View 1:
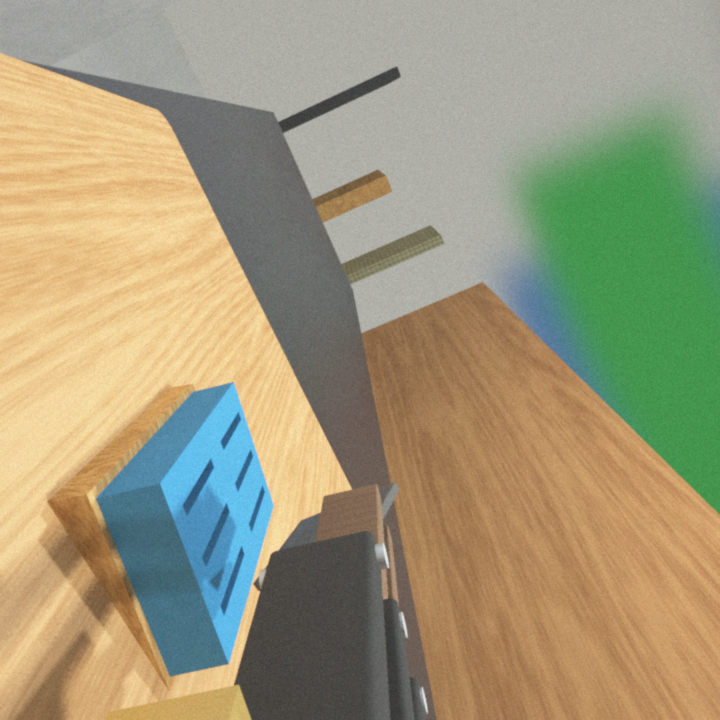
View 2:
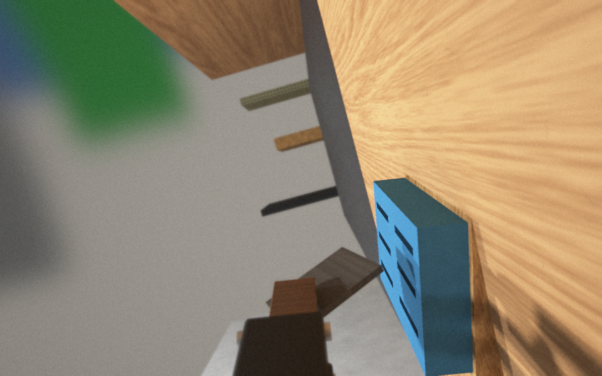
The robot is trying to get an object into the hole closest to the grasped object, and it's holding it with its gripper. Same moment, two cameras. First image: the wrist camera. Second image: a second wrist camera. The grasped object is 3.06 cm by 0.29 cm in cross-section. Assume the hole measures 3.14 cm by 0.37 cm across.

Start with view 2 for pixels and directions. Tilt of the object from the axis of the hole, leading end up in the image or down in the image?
up
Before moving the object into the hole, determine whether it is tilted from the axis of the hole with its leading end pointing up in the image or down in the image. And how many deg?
up, 28°
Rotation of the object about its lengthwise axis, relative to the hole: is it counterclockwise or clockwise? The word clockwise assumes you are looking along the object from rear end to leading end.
clockwise
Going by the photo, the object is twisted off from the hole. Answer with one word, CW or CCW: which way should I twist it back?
CCW
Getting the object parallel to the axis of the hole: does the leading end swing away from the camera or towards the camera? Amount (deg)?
towards, 16°
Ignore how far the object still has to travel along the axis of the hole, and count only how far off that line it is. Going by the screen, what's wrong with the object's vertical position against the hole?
It's low
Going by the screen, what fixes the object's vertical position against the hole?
Bring it higher
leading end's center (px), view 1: [280, 553]
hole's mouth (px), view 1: [233, 578]
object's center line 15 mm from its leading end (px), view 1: [313, 541]
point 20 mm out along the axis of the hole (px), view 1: [291, 564]
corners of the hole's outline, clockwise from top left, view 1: [241, 545], [244, 554], [224, 616], [220, 606]
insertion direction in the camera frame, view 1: [-0.97, 0.24, 0.06]
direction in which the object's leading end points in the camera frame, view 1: [-0.74, 0.43, 0.52]
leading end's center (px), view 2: [361, 257]
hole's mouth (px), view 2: [403, 239]
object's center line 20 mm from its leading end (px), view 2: [324, 285]
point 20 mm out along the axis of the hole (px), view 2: [355, 244]
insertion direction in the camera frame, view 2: [0.99, -0.11, -0.03]
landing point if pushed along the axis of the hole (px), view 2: [404, 253]
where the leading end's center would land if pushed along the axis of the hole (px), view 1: [227, 565]
